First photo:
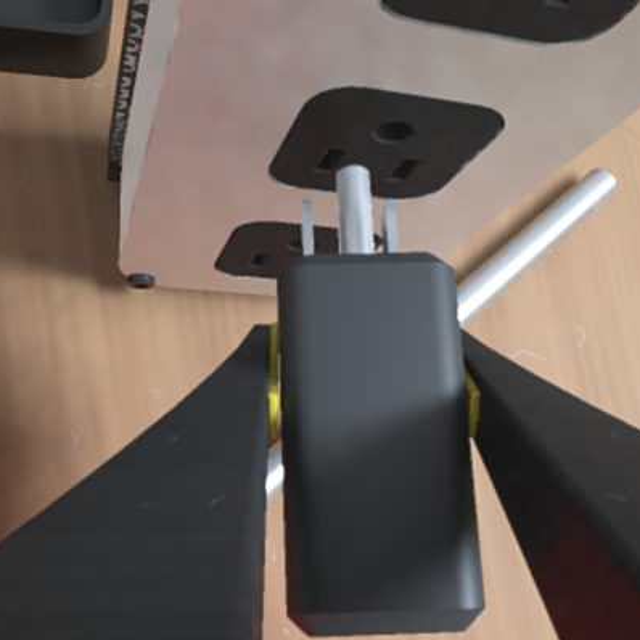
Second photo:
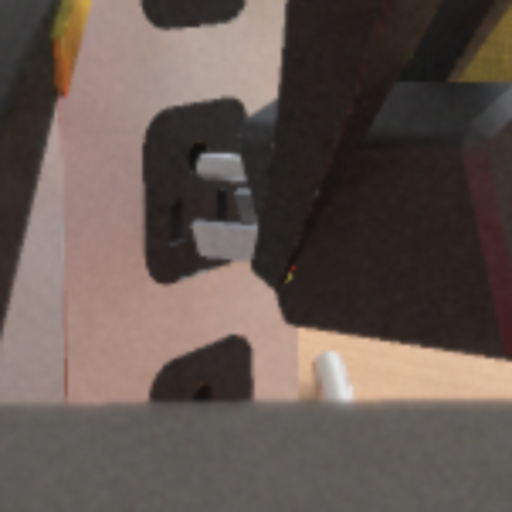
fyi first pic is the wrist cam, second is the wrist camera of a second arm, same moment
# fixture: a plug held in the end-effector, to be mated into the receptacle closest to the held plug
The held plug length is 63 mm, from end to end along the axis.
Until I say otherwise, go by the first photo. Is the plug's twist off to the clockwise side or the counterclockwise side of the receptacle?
counterclockwise
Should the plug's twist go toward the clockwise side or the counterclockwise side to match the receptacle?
clockwise
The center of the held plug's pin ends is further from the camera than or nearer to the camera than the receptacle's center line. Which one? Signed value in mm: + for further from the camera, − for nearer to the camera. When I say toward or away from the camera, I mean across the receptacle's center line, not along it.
-2.4
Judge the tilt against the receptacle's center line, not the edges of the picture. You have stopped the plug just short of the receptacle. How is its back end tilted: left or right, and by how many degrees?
Right, 2°
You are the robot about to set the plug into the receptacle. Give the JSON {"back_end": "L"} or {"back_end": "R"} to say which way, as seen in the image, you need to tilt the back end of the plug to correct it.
{"back_end": "L"}
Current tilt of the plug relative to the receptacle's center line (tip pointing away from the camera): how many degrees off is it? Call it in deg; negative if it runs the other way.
4
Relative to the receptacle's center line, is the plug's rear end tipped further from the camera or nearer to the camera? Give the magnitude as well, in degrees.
Nearer, 4°
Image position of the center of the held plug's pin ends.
[349, 192]
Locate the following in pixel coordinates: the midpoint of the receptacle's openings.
[379, 151]
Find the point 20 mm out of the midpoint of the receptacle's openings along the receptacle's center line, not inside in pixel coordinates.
[383, 275]
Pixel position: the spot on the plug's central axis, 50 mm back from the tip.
[368, 528]
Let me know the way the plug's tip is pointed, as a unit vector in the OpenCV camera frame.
[-0.04, -0.96, 0.27]
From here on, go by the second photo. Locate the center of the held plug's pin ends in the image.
[211, 196]
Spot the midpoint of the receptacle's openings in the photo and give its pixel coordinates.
[200, 188]
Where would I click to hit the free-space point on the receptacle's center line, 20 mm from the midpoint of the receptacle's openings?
[283, 203]
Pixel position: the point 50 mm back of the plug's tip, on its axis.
[453, 215]
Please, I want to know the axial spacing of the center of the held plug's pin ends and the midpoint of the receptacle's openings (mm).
7.5 mm
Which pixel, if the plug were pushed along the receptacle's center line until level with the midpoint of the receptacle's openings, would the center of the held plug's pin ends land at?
[181, 190]
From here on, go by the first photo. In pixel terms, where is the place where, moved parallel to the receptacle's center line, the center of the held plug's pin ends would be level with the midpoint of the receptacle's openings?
[348, 145]
